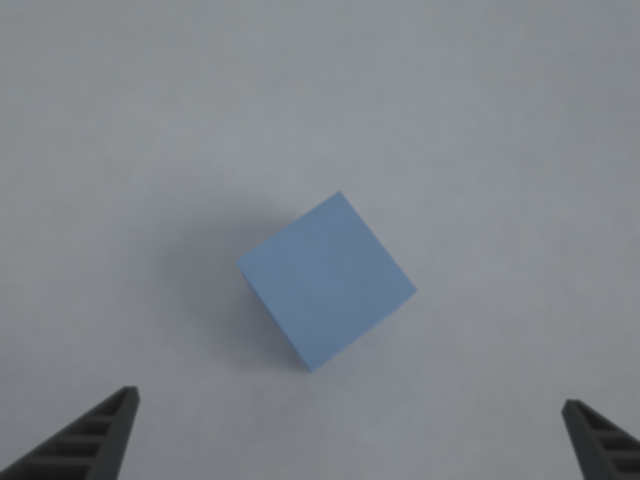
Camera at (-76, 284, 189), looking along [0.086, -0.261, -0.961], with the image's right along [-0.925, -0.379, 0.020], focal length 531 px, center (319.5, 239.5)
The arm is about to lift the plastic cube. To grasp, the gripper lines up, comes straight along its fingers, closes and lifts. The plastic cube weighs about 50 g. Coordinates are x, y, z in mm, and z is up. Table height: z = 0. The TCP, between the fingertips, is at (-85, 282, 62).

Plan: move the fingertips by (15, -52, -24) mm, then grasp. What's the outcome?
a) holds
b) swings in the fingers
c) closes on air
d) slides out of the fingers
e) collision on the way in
d

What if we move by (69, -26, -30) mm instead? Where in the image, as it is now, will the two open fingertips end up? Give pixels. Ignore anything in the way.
(5, 223) and (324, 234)

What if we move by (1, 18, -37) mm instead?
(145, 452) and (484, 462)

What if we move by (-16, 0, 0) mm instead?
(201, 420) and (631, 433)

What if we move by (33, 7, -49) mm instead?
(83, 374) and (390, 384)

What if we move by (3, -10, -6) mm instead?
(154, 348) and (550, 361)

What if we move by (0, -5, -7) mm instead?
(156, 374) and (556, 386)
